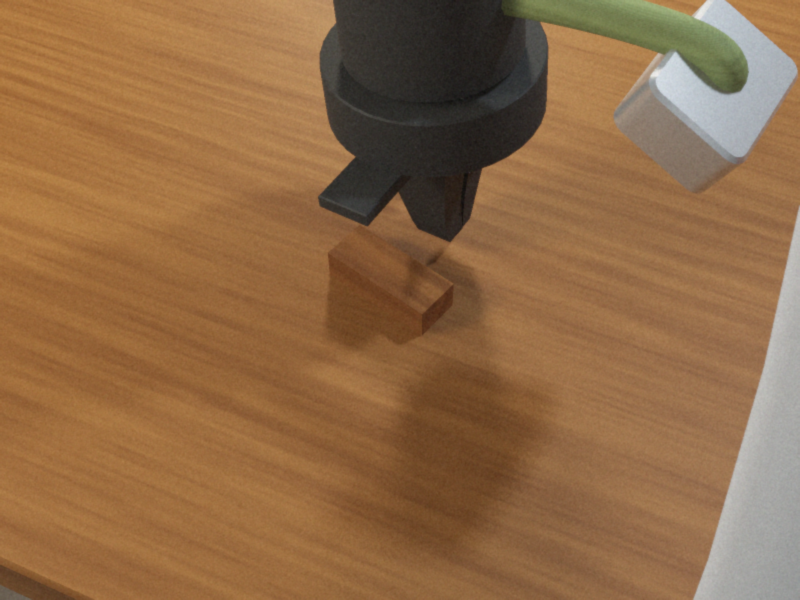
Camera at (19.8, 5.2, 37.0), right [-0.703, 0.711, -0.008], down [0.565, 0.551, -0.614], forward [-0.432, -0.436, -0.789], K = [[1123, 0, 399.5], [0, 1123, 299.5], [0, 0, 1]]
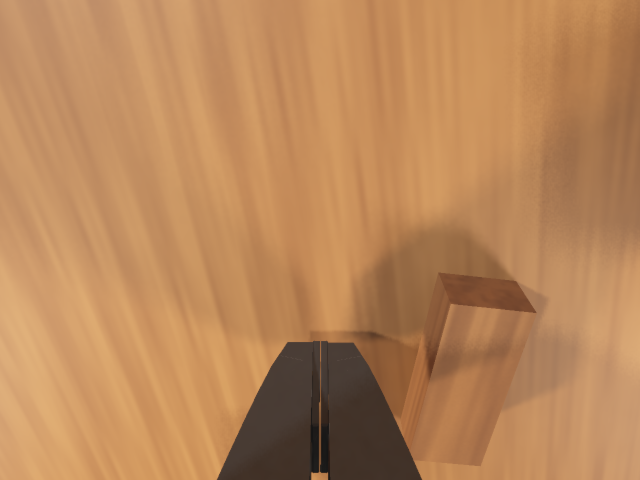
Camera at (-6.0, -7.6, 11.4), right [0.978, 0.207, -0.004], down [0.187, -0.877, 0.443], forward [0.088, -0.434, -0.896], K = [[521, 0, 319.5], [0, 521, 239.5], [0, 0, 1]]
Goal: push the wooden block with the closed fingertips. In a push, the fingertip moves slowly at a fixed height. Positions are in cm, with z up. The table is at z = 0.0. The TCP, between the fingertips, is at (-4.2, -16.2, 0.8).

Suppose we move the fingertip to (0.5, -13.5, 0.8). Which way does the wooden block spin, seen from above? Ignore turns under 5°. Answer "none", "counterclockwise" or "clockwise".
clockwise

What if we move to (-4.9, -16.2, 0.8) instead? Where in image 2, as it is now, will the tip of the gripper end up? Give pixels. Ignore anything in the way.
(294, 359)

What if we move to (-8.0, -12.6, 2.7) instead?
(163, 248)

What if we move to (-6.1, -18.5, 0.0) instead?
(240, 397)
